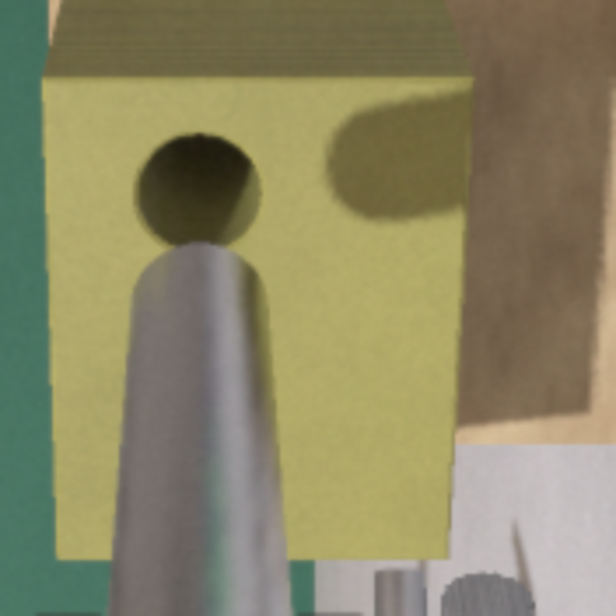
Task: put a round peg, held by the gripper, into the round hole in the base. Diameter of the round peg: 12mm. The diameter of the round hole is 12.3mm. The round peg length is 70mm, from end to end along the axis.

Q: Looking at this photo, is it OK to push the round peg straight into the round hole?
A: Yes. It's lined up and straight, so slide it straight in.

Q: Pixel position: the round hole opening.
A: x=199, y=195

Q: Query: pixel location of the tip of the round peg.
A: x=199, y=308

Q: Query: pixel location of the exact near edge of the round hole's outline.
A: x=200, y=135

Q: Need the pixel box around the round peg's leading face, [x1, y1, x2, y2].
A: [130, 244, 268, 371]

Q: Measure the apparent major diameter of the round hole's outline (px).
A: 124 px

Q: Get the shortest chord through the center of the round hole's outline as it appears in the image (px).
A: 118 px

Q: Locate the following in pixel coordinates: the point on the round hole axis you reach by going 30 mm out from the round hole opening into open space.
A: x=198, y=307

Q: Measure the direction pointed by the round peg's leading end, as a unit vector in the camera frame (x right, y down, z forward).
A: [0.00, -0.43, 0.90]

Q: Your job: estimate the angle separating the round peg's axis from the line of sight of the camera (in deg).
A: 21.7°

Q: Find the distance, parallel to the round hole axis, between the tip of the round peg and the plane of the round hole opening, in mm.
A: 30.0 mm

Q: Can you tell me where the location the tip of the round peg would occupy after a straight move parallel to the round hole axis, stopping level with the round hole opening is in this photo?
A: x=200, y=196

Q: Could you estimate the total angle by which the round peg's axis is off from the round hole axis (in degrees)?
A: 0.2°
